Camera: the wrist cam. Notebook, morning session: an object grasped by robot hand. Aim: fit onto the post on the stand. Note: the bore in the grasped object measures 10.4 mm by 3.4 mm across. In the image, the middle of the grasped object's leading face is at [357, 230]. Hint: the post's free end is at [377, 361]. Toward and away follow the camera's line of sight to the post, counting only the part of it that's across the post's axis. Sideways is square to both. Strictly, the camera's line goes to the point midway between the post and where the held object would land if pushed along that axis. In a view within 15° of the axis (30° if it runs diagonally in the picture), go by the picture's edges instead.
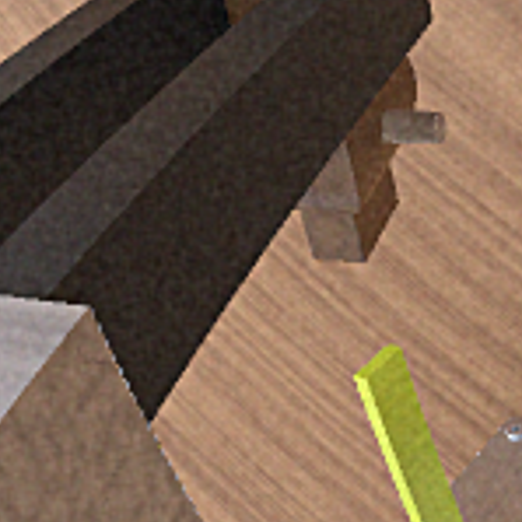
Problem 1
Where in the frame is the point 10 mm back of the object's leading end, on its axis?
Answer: [341, 170]
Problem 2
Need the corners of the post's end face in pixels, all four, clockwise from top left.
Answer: [353, 375], [388, 343], [400, 347], [365, 379]
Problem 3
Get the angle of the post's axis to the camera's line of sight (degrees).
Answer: 56.7°
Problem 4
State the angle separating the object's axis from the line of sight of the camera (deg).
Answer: 57.3°
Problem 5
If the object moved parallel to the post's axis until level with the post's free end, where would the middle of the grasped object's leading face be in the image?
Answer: [410, 397]
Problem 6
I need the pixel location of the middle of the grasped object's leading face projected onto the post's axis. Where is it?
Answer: [327, 200]
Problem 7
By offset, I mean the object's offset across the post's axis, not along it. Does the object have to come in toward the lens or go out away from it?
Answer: out
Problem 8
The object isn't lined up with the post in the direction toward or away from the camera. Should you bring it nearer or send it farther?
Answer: Farther
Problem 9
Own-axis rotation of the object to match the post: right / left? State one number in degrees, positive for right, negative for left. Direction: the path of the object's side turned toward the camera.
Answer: -19.3
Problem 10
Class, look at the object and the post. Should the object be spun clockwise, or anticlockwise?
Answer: clockwise
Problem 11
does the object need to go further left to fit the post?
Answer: yes
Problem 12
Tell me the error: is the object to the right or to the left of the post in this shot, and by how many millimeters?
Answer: To the right, 3.1 millimeters
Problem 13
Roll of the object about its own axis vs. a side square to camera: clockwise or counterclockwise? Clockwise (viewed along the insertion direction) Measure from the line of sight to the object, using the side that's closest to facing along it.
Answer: clockwise
